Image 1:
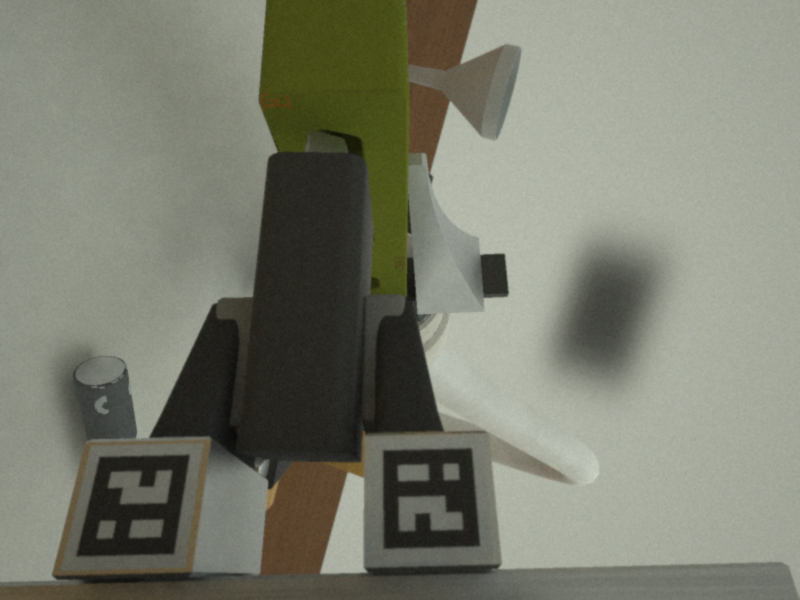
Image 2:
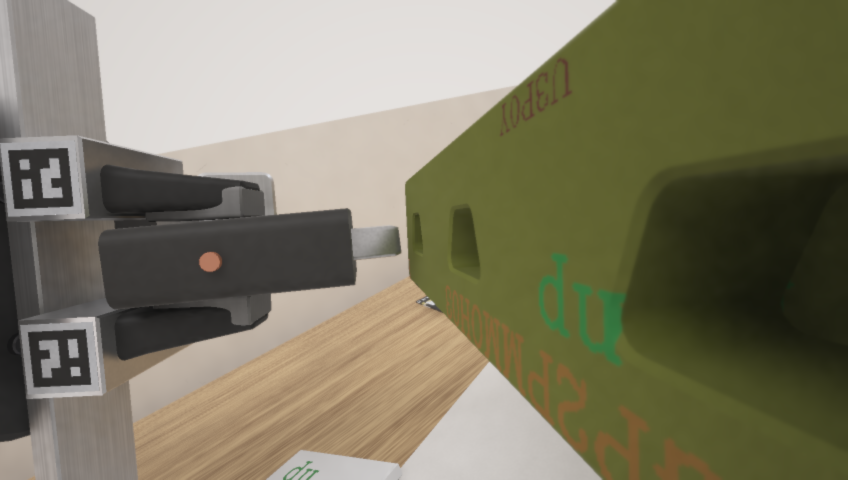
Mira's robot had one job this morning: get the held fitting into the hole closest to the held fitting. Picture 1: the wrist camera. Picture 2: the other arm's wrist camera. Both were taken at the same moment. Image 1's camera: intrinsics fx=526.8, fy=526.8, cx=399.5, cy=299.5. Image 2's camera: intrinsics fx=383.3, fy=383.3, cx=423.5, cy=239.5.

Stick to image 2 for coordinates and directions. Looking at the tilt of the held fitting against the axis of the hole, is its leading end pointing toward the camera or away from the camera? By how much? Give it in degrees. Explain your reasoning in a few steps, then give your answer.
Leading end at [398, 239]
50 mm back along its center line: [200, 258]
If it were straight, that would be at [198, 249]
The difference has a component of 1.2 px away from the camera
At about 1.64 px/mm, that's 1.2 / 1.64 = 0.7 mm
Its back end leans asin(0.7 / 50) = 1° that way, so its leading end points toward the camera
Answer: 1° toward

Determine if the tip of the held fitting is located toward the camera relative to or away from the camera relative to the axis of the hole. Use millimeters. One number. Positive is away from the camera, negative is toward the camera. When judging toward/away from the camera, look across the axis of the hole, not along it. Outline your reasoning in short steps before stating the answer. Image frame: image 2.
Image 2: leading end at [398, 239], hole at [416, 233]
Image 1: leading end at [330, 150], hole at [341, 153]
Let g be the gap along the axis, d the offset away from image 2's camera, and s the offset downward in image 2
s ≈ 1.2 mm
In image 2 it looks 5.1 mm out along the axis: 0.99 g + 0.15 d = 5.1
In image 1 it looks -0.5 mm out along the axis: 0.83 g - 0.56 d + 0.09 s = -0.5
Solving: g = 4.1 mm, d = 7.1 mm
Answer: 7.1

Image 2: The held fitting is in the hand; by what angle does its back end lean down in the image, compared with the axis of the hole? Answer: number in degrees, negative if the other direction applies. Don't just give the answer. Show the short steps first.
Leading end at [398, 239]
50 mm back along its center line: [200, 258]
If it were straight, that would be at [198, 249]
The difference has a component of 8.5 px down in the image
At about 4.0 px/mm, that's 8.5 / 4.0 = 2.1 mm
Its back end leans asin(2.1 / 50) = 2° that way, so its leading end points up in the image
Answer: 2
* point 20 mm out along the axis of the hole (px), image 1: [340, 232]
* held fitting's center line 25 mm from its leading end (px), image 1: [322, 257]
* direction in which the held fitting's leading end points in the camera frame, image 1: [0.02, -0.94, 0.34]
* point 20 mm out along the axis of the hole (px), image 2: [336, 237]
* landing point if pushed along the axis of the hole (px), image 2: [412, 238]
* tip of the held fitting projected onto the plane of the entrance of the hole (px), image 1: [330, 134]
